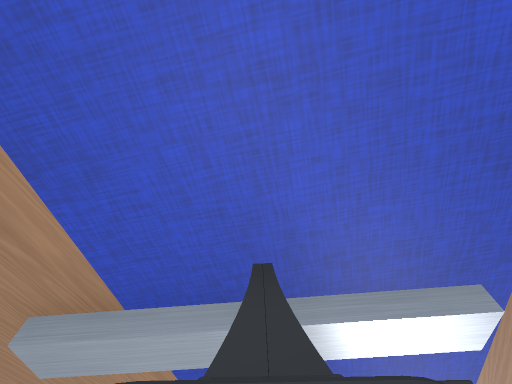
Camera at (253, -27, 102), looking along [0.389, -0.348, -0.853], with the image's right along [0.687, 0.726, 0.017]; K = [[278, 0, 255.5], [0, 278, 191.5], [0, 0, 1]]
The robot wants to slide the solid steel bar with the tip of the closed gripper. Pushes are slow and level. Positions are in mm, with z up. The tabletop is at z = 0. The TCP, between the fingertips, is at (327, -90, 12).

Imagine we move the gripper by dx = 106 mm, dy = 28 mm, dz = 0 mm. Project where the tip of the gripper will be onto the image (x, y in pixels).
(424, 339)

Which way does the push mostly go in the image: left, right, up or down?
right

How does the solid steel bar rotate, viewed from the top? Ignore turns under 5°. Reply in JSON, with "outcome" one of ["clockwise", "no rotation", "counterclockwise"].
{"outcome": "clockwise"}
